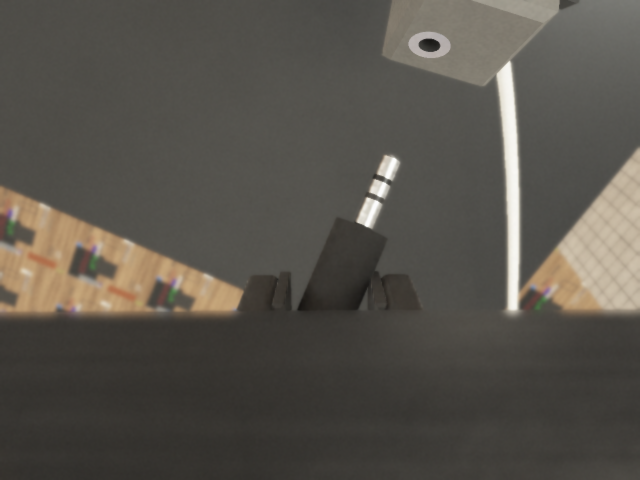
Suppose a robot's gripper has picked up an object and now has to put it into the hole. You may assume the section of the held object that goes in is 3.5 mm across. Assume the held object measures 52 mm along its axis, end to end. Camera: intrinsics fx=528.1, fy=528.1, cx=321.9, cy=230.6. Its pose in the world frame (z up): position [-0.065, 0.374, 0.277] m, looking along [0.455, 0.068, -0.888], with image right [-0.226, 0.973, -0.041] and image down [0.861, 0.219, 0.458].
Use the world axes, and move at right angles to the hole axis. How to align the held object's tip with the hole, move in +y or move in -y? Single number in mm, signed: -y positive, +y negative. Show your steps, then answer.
Move right ≈ 3.2 mm, along [-0.13, 0.98, 0.15]
Move away from the camera ≈ -2.6 mm, along [0.66, 0.20, -0.73]
y: 3.2 × 0.98 + -2.6 × 0.2 = 2.6 mm
=> -2.6
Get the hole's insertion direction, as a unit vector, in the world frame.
[-0.74, 0.00, -0.67]
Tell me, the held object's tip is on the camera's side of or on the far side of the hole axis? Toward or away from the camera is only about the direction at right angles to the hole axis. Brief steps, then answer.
Tip at [392, 156], hole at [429, 45]
Gap along the axis ≈ 22.0 mm
Pushed straight in, it lands at [410, 51]
Its miss has a component of 8.6 px away from the camera
Scale that way ≈ 3.28 px/mm
Offset = 8.6 / 3.28 = 2.6 mm
=> Far side
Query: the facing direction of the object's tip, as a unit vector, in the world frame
[-0.86, 0.18, -0.47]
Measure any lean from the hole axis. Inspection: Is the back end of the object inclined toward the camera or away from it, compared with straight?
The back end is inclined 11° away from the camera.
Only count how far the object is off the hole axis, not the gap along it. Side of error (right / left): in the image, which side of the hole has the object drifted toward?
Left
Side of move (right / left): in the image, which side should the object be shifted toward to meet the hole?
Right
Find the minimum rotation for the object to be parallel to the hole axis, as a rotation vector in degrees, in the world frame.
[-7, -13, 8]
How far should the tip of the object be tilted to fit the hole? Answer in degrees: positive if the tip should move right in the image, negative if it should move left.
-13°
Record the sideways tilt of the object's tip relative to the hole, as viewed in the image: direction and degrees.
Right, 13°
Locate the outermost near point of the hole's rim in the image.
[430, 38]
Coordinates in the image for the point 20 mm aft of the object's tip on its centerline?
[348, 259]
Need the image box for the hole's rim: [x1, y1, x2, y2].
[418, 38, 440, 51]
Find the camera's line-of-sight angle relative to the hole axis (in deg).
54°
